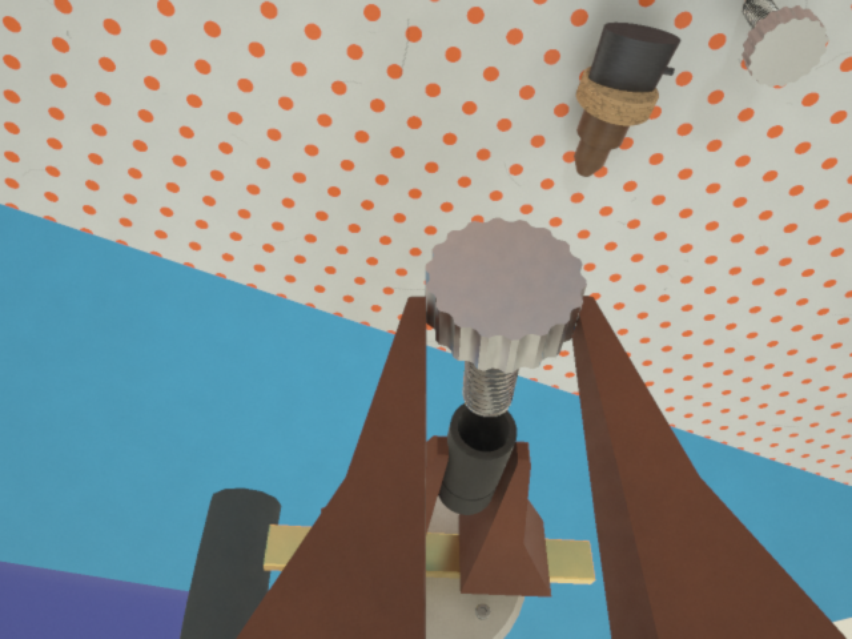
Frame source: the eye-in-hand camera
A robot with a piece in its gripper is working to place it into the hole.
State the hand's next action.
Swing the piece's tail end 4.3 deg right and 2.2 deg farther from the camera, pivoting on its tip. Move the piece 1 mm right and 4 mm closer to the camera. Then push it straight in.
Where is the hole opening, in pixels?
(483, 427)
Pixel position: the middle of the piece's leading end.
(487, 395)
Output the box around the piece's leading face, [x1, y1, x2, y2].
[462, 374, 512, 417]
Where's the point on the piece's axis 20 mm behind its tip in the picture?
(494, 346)
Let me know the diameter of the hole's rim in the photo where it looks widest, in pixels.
54
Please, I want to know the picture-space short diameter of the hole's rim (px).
46
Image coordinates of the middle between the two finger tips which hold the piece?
(498, 303)
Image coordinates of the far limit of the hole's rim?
(490, 405)
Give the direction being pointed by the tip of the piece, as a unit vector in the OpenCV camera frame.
[0.00, 0.60, 0.80]
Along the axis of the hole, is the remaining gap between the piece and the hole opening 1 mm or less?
no
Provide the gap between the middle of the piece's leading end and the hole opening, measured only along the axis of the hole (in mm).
7
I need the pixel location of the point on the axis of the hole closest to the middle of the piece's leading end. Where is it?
(488, 413)
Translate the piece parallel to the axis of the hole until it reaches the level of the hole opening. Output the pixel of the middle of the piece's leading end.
(483, 410)
